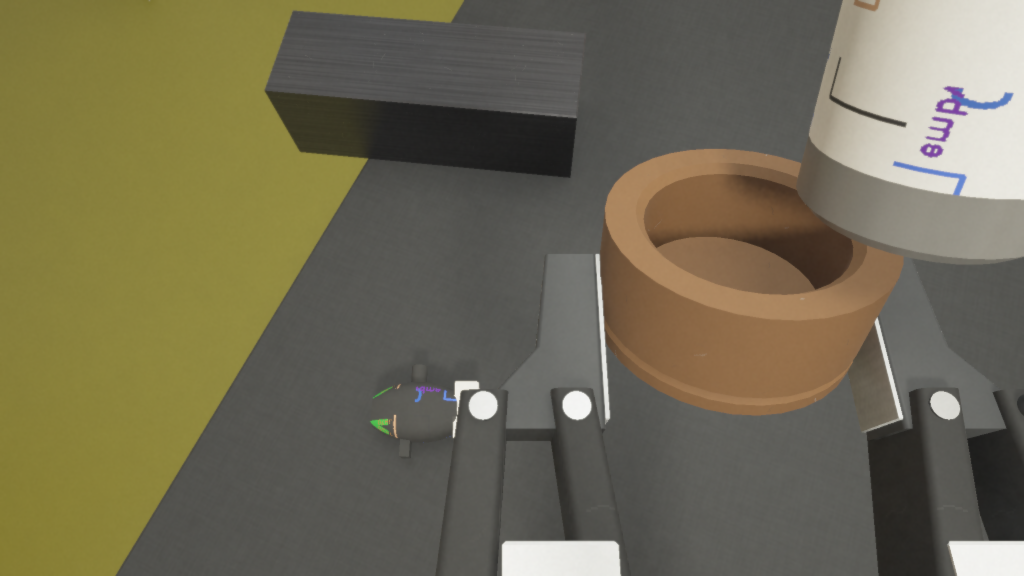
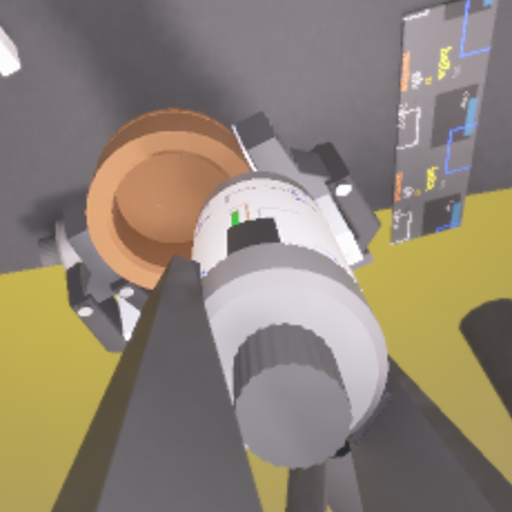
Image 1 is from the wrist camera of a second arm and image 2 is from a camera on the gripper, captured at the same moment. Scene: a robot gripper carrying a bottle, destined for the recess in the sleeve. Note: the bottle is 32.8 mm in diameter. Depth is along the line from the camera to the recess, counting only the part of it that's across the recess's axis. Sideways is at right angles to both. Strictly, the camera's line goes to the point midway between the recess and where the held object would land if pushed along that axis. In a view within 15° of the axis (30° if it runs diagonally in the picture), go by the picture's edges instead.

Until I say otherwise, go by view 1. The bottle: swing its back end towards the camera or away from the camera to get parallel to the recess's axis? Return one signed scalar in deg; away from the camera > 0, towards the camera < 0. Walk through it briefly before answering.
If it were straight, the bottle would be seen about 61° from end-on
It's seen about 67° from end-on
Its back end leans 67 - 61 = 6° away from the camera, so its leading end points towards the camera
Final answer: -6

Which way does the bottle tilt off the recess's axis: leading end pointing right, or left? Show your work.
Leading end at [913, 213]
20 mm back along its center line: [967, 72]
If it were straight, that would be at [982, 80]
The difference has a component of 15.6 px left
At about 9.23 px/mm, that's 15.6 / 9.23 = 1.7 mm
Its back end leans asin(1.7 / 20) = 5° that way, so its leading end points right
Final answer: Right

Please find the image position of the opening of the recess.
[747, 220]

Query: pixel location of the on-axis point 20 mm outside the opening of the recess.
[781, 109]

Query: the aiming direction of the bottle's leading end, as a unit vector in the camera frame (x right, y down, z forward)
[0.02, 0.83, 0.56]

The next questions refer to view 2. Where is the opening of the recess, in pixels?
[174, 214]

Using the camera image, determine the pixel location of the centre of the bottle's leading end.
[259, 231]

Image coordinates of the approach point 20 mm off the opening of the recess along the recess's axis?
[174, 249]

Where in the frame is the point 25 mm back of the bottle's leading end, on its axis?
[265, 268]

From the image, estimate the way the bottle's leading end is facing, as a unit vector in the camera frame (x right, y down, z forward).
[0.09, -0.18, 0.98]

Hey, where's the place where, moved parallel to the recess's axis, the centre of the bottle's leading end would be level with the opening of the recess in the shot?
[254, 216]

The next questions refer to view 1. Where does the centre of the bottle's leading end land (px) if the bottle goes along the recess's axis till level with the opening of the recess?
[889, 259]

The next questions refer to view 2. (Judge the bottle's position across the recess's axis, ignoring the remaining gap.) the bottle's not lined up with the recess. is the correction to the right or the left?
to the left

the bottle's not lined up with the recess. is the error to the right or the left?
to the right

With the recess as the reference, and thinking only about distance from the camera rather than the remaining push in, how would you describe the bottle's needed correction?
Closer to the camera

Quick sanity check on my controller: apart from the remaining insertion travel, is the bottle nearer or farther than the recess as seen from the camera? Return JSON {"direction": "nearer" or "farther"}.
{"direction": "farther"}
